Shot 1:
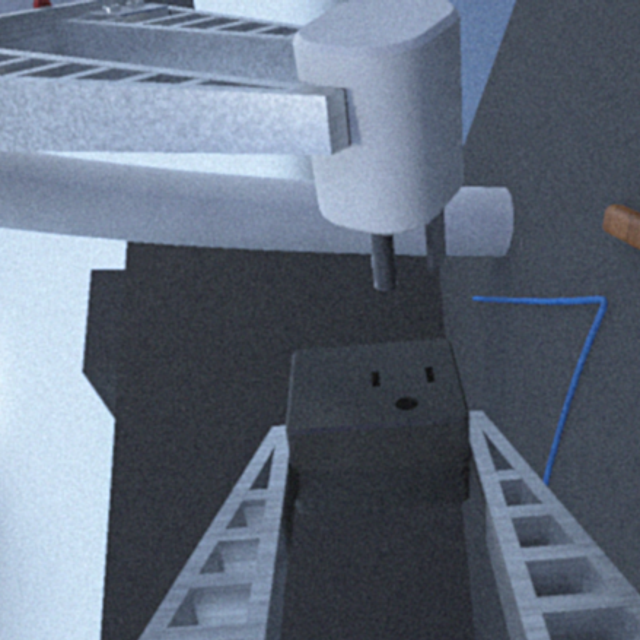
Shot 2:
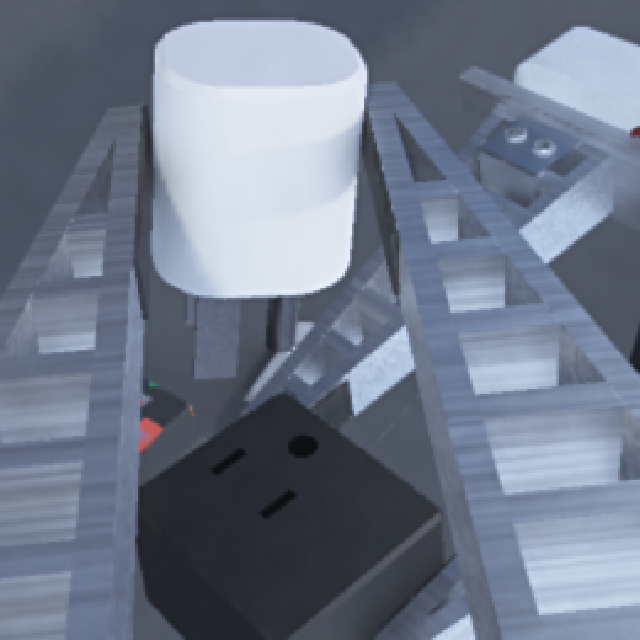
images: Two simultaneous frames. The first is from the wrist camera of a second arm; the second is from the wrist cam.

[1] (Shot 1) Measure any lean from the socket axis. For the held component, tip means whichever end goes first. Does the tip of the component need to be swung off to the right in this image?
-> No.

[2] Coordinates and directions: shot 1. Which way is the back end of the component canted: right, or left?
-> It's canted left.

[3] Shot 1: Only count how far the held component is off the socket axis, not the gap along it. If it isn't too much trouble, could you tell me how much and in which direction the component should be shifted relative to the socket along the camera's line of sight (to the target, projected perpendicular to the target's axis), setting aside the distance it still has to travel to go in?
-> 4 mm toward the camera

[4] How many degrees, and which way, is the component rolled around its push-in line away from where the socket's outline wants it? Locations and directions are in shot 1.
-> 32° clockwise.

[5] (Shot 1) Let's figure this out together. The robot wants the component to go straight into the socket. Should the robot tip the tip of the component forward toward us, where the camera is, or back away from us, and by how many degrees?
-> Forward toward us, 9 degrees.

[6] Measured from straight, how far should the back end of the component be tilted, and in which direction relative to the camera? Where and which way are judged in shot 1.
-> 9°, away from the camera
